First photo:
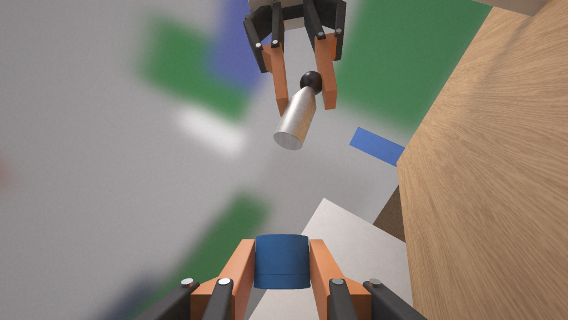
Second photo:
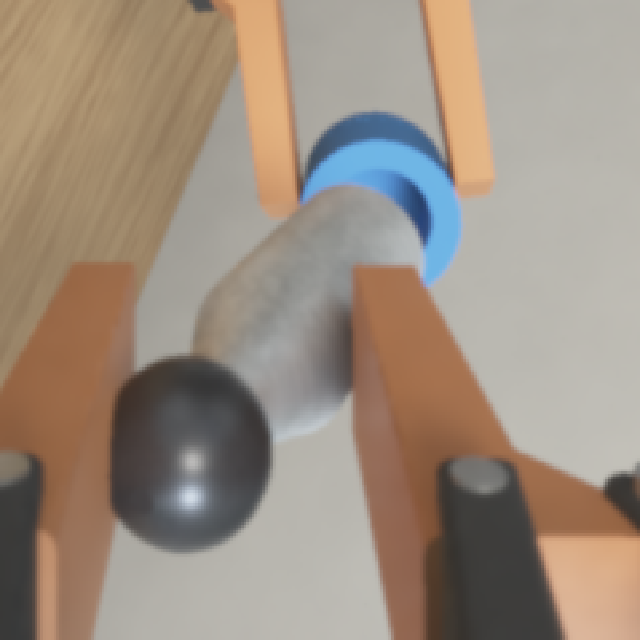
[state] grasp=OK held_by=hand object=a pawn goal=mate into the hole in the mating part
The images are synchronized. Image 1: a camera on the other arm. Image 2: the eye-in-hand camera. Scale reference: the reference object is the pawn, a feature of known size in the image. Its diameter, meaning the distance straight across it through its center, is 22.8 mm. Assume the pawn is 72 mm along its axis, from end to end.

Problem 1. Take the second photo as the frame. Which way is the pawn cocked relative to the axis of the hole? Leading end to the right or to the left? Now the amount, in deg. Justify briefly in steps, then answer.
Leading end at x=357, y=250
50 mm back along its center line: x=228, y=401
If it were straight, that would be at x=364, y=394
The difference has a component of 138.8 px to the left
At about 8.12 px/mm, that's 138.8 / 8.12 = 17.1 mm
Its rear end leans asin(17.1 / 50) = 20° that way, so its leading end points to the right
So: 20 degrees right

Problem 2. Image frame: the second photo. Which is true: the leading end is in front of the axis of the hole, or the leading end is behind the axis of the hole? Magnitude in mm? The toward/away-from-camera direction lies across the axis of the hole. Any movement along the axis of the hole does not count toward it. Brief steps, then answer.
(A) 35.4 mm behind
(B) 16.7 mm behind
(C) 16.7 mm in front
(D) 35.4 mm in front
The second photo: leading end at x=357, y=250, hole at x=379, y=220
The first photo: leading end at x=287, y=141, hole at x=282, y=237
Let g be the gap along the axis, d the offset away from the second photo's camera, and s the offset to the right in the second photo
s ≈ -4.7 mm
In the second photo it looks 4.4 mm out along the axis: 0.31 g + 0.95 d + 0.03 s = 4.4
In the first photo it looks 67.2 mm out along the axis: 0.99 g - 0.12 d - 0.01 s = 67.2
Solving: g = 65.8 mm, d = -16.7 mm
So: C

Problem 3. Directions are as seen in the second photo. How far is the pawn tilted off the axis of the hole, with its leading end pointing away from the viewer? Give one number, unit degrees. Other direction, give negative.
-2
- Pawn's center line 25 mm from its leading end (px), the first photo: x=298, y=116
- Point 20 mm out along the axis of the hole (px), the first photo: x=282, y=208
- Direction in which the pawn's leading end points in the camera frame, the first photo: [-0.34, 0.84, -0.42]
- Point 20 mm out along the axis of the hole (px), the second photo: x=383, y=251
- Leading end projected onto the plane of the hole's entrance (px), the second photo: x=352, y=148
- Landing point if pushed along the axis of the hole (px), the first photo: x=288, y=234
